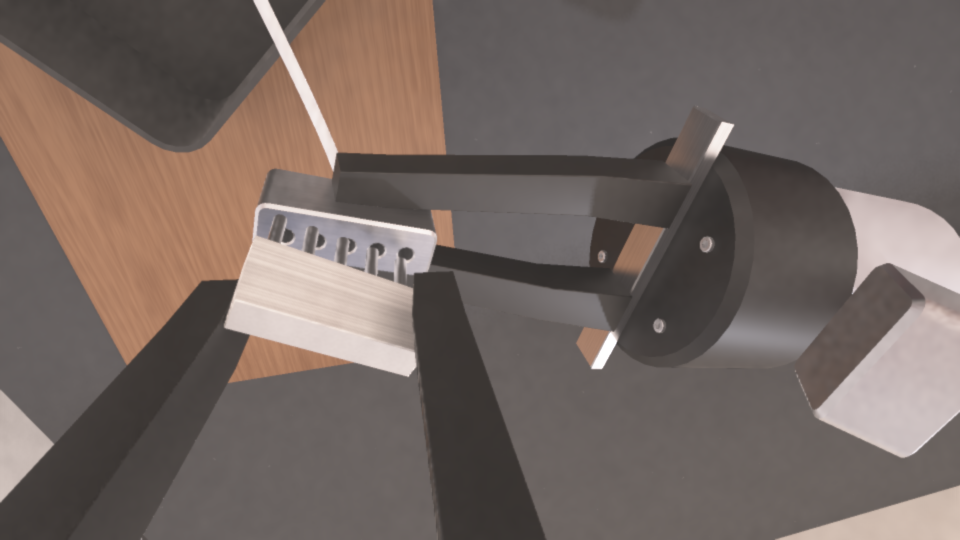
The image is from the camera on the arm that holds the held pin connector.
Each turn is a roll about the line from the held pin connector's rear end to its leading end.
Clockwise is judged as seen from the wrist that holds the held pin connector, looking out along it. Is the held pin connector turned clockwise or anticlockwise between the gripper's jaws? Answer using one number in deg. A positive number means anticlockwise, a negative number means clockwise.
-29
